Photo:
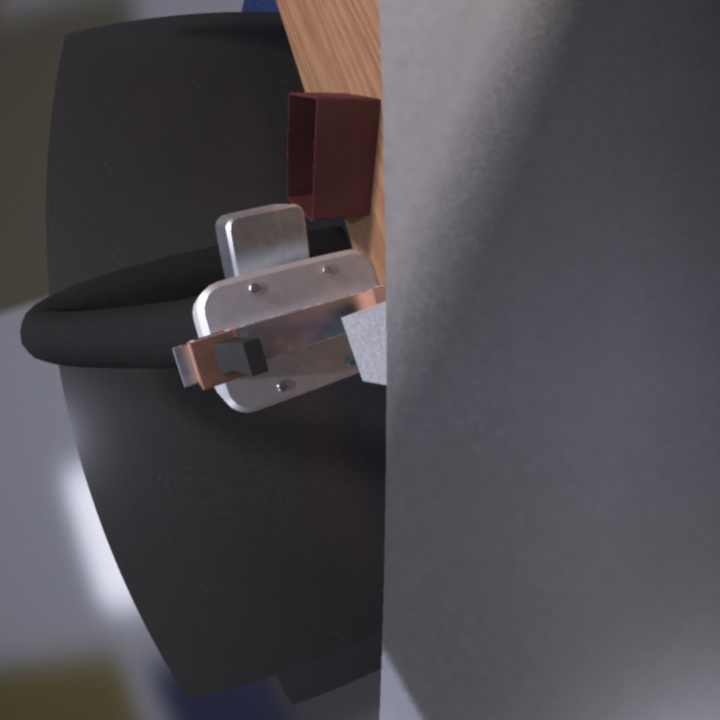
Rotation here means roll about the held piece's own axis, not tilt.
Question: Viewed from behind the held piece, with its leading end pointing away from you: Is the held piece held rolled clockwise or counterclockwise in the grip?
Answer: counterclockwise
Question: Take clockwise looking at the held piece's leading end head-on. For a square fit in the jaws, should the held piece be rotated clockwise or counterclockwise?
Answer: counterclockwise
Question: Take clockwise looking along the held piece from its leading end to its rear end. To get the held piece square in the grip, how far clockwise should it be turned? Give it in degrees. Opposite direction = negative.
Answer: -20
